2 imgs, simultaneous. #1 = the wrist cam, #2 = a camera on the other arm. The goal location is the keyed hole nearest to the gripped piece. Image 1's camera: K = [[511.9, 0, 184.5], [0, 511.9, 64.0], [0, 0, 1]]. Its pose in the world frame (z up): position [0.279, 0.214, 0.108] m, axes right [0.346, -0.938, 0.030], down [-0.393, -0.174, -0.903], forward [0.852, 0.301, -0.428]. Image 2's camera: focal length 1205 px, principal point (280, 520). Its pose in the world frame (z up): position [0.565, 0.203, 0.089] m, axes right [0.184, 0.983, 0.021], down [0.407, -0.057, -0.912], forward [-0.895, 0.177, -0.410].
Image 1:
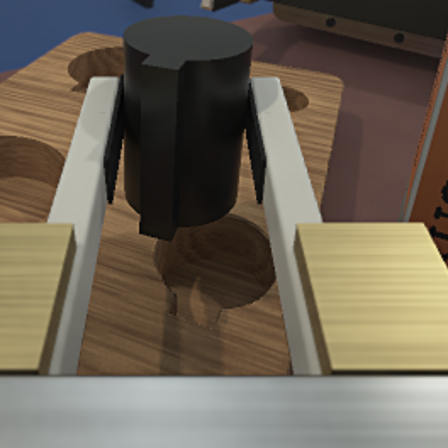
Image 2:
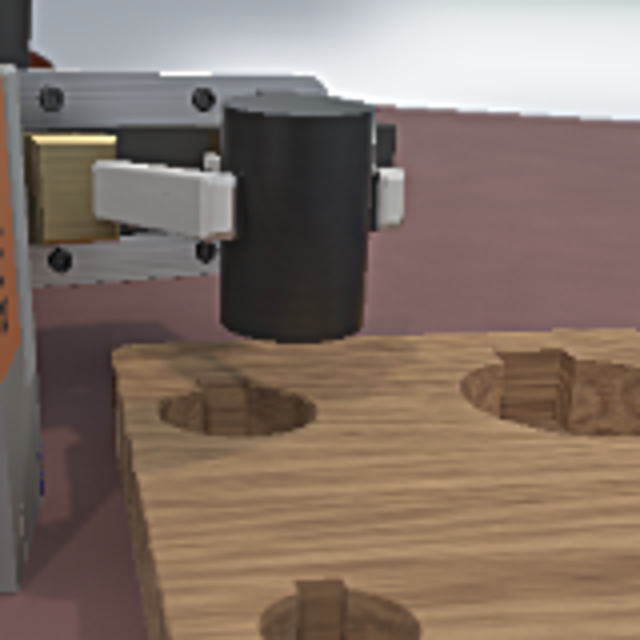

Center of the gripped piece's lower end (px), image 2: (291, 321)
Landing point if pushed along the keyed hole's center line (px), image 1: (179, 242)
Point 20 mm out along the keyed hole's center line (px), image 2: (238, 298)
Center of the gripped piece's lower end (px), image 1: (181, 188)
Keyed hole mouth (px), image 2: (237, 409)
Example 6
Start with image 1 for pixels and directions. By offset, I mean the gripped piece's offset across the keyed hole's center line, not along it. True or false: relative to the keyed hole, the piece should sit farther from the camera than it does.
False
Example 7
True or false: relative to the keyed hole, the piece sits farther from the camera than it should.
True
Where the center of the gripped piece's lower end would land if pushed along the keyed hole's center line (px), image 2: (289, 407)
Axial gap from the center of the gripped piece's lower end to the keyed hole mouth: 15.8 mm
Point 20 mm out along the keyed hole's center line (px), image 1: (222, 184)
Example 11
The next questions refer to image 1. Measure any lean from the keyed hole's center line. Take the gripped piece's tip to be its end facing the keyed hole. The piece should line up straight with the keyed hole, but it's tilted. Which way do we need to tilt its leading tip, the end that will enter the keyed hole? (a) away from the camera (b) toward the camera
a
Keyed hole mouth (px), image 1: (216, 255)
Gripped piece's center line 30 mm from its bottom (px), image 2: (297, 142)
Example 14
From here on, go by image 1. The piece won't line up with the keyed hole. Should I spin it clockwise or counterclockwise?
Spin it 3° clockwise.
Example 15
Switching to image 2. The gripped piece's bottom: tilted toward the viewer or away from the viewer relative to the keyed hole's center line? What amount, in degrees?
Away, 2°
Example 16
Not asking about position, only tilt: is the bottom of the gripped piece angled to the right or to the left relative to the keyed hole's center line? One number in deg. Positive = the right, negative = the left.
0
